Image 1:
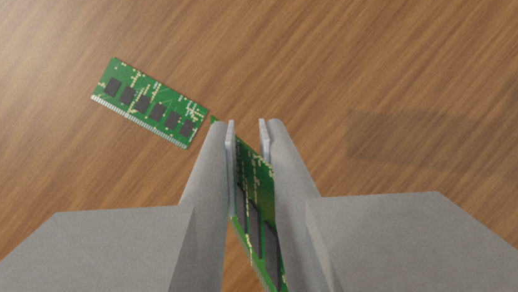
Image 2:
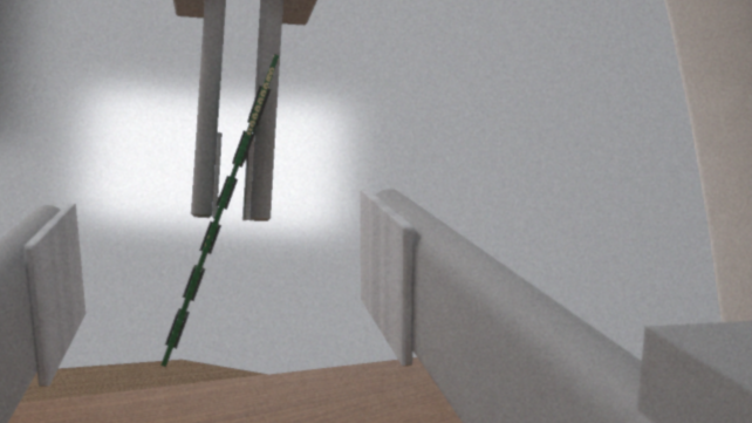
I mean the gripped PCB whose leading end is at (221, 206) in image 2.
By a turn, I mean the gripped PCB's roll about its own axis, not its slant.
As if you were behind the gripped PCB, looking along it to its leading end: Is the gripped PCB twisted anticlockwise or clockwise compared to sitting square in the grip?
Anticlockwise
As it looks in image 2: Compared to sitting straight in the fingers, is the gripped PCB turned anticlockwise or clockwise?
Clockwise
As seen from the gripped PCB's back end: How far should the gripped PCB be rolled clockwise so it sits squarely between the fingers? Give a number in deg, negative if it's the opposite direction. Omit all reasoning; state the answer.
16
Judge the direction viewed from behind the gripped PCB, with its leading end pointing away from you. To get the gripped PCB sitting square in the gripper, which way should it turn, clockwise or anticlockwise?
Clockwise
